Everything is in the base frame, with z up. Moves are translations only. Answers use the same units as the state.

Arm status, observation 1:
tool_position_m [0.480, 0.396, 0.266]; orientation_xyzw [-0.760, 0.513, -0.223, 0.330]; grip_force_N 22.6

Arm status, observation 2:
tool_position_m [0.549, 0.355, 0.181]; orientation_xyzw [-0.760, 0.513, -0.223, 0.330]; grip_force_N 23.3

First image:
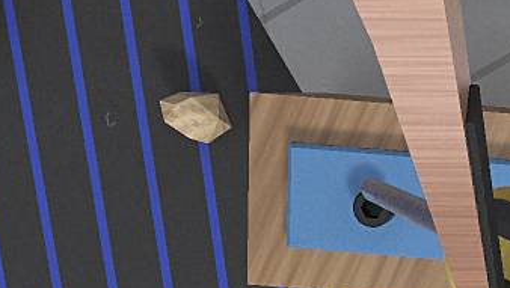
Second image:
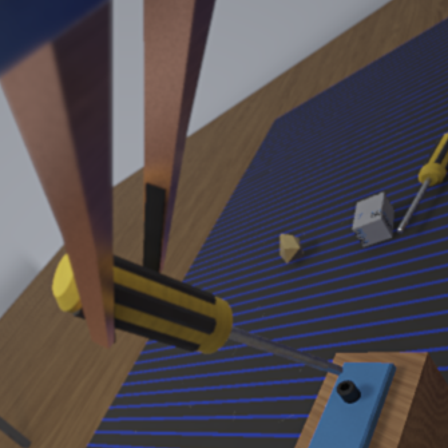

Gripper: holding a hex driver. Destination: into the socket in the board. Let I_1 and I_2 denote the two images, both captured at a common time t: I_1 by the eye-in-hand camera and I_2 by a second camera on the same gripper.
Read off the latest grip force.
23.3 N

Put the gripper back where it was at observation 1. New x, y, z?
[0.480, 0.396, 0.266]

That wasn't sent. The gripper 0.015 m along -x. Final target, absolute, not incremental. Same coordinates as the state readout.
[0.534, 0.355, 0.181]

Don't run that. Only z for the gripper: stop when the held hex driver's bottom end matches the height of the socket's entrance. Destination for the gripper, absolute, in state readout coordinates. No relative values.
[0.549, 0.355, 0.167]
